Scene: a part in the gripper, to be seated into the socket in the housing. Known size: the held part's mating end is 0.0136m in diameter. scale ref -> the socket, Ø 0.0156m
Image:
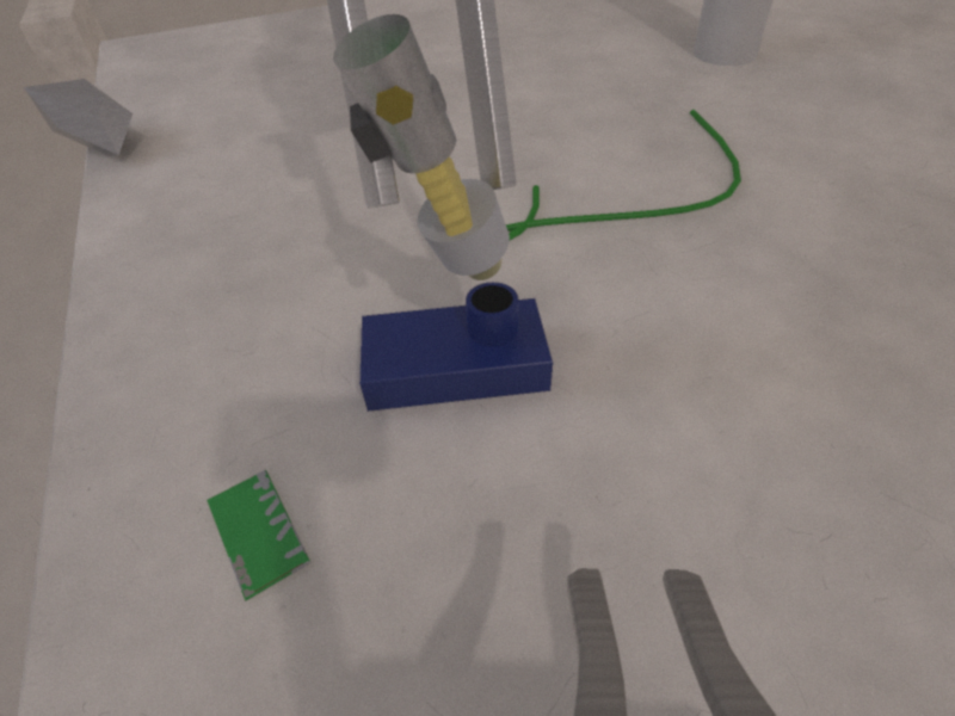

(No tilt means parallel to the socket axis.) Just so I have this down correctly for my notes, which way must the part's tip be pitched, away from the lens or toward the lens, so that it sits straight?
Toward

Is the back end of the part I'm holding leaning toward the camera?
Yes.

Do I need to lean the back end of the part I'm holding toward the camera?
No.

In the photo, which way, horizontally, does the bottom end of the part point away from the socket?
Right

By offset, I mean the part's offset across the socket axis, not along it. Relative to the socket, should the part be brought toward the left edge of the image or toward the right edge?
It should be brought toward the right edge.

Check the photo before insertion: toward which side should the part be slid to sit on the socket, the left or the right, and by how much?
The right, 2.4 mm

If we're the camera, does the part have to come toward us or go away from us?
toward us
